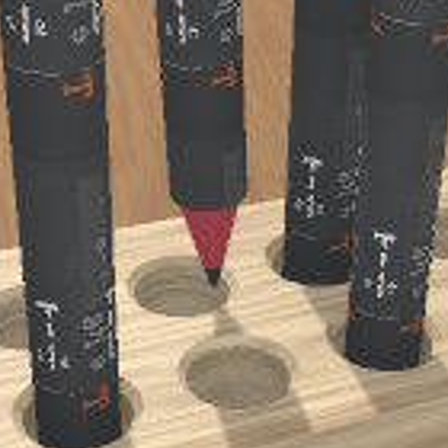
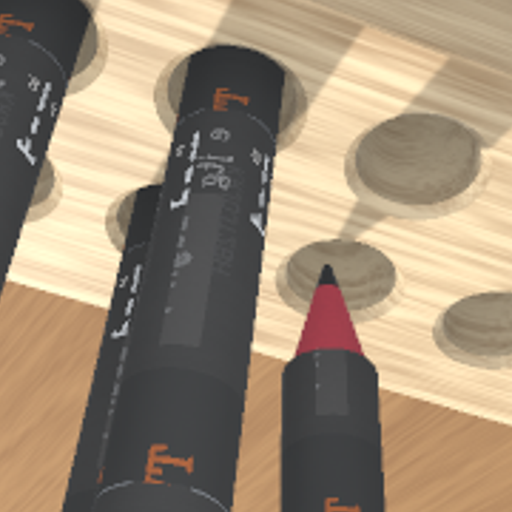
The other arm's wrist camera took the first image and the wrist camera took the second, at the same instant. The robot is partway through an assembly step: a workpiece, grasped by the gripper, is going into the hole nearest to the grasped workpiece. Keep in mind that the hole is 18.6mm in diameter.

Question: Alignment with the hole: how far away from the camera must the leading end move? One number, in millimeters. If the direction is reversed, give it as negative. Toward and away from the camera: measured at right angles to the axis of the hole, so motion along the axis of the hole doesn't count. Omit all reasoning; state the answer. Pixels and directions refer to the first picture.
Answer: 4
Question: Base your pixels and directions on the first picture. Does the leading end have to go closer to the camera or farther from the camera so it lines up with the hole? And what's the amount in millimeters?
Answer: farther, 4 mm
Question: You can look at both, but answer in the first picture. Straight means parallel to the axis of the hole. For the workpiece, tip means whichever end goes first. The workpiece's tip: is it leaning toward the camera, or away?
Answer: away
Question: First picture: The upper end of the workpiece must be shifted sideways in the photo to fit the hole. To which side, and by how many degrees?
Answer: Right, 3°
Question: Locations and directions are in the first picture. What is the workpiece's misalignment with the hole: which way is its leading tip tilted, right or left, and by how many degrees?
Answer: Right, 3 degrees
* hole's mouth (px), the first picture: [182, 284]
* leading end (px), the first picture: [213, 284]
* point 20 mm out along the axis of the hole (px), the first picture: [181, 195]
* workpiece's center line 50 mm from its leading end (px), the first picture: [200, 45]
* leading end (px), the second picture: [327, 267]
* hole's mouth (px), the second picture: [340, 283]
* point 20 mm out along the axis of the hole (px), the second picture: [334, 383]
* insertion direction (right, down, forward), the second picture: [0.08, -0.75, 0.66]
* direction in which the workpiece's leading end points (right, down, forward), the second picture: [0.01, -0.75, 0.66]
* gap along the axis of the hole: 2 mm
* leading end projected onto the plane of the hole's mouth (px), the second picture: [328, 256]
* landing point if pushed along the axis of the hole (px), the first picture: [213, 294]
